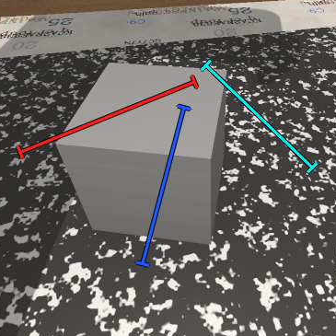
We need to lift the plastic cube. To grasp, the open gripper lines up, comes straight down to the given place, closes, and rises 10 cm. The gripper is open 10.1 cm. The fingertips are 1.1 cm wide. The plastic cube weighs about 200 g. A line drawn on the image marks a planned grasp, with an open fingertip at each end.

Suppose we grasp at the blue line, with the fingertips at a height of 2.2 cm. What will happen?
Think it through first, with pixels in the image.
Open fingertips: (142, 263) and (183, 107)
Way in: clear.
The fingers overlap it by 3.8 cm from their tips.
Width at the pads: 6.0 cm
Once gripped, the pads press on it head-on.
Weight: about 200 g
Center of mass: (158, 151), 0.5 cm horizontally from the middle of where it's gripped
The pads can hold that.
Answer: It's held firmly, and lifts cleanly.
